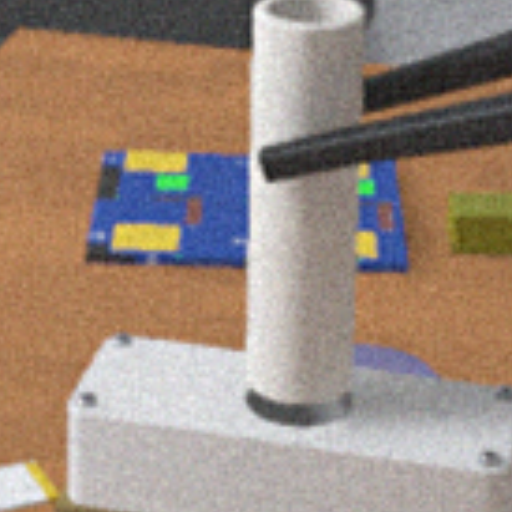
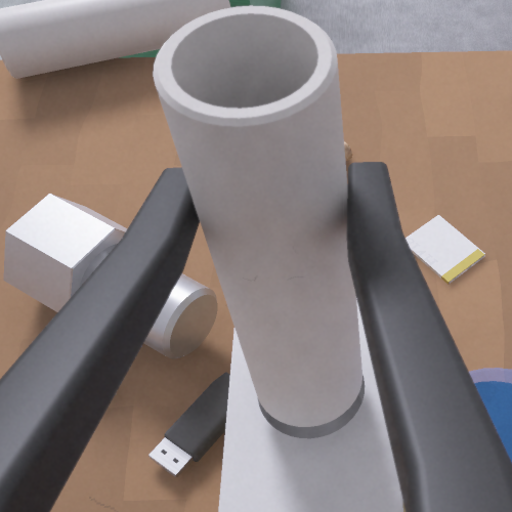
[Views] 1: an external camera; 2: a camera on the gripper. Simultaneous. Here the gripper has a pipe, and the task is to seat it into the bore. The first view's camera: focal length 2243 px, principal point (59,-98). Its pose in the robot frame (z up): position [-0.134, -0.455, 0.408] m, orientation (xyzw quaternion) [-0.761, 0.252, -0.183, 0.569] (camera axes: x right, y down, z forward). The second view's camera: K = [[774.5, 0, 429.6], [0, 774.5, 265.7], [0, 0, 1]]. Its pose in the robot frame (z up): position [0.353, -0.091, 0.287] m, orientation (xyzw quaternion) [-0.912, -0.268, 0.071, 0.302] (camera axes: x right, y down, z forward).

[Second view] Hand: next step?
It's lined up and straight, so push it straight in.
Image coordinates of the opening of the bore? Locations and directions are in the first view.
(298,400)
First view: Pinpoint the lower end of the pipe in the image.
(299,378)
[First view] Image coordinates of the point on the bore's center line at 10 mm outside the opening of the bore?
(299,369)
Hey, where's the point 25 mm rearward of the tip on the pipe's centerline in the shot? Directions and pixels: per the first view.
(301,301)
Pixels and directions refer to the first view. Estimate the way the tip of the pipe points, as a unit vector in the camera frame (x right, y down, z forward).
[0.01, 0.96, 0.29]
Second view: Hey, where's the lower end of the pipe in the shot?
(309,377)
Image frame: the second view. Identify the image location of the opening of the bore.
(311,388)
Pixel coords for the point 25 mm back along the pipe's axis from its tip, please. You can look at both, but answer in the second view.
(300,332)
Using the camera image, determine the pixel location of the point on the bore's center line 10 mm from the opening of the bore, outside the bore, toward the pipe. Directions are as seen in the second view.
(308,372)
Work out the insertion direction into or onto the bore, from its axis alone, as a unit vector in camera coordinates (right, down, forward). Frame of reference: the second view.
[-0.03, 0.59, 0.81]
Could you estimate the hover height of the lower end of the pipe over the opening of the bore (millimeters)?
7
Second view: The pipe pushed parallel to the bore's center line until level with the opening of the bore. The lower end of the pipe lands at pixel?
(311,388)
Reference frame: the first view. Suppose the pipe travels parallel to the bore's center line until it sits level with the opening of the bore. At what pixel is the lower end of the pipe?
(298,400)
